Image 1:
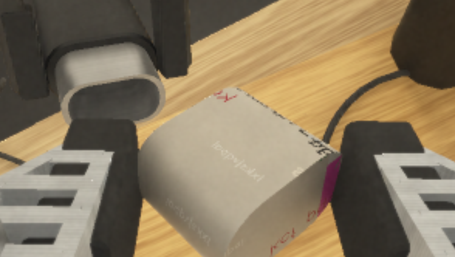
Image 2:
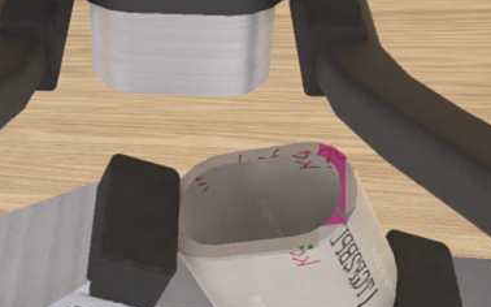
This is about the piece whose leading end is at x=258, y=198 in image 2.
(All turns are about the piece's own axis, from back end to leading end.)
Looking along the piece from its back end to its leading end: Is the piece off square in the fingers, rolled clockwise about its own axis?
no
